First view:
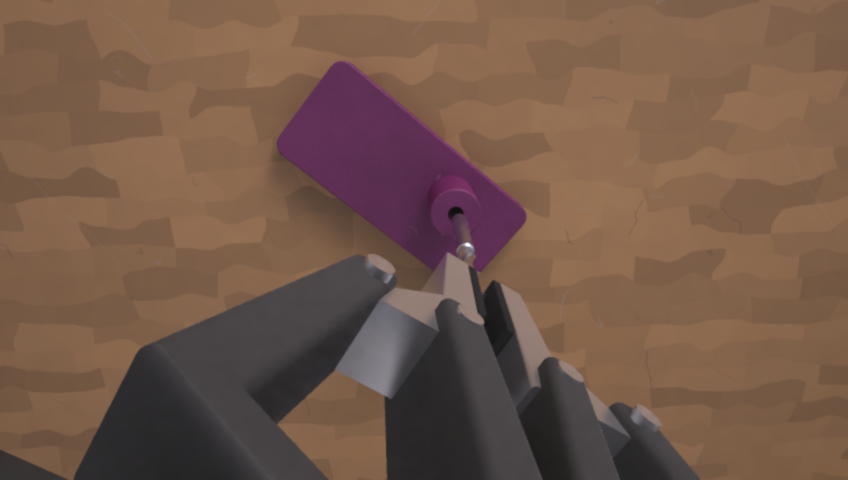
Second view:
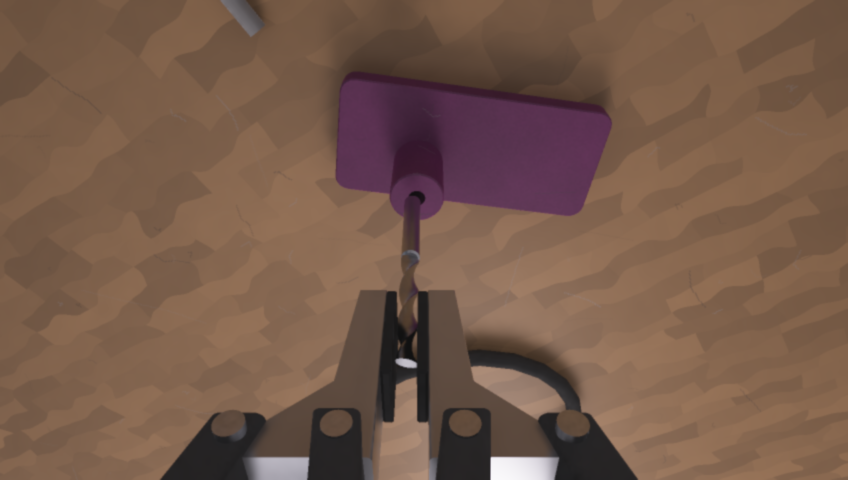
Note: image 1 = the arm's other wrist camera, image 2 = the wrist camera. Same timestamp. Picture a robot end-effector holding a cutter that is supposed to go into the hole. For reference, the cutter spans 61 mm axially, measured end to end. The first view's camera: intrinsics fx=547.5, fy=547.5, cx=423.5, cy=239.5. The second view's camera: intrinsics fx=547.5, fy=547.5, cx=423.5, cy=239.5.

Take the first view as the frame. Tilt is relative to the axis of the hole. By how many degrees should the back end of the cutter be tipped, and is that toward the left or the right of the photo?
2°, toward the right.
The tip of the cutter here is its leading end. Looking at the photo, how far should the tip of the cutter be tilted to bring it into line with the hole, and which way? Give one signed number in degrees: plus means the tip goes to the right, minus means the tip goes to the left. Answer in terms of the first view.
-2°
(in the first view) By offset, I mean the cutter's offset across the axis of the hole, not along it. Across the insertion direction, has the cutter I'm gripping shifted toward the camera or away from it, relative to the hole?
It has shifted away from the camera.
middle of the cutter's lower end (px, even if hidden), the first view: (458, 220)
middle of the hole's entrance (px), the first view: (455, 214)
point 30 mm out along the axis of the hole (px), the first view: (465, 245)
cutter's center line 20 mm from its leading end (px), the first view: (463, 242)
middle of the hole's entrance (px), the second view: (416, 198)
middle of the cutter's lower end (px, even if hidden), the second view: (412, 202)
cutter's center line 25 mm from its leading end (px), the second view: (410, 252)
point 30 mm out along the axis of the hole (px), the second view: (414, 262)
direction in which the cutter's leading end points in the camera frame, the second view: [0.00, -0.55, 0.84]
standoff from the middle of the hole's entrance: 3 mm
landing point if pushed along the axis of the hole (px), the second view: (412, 196)
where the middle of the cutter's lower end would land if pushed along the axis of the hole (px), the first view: (458, 217)
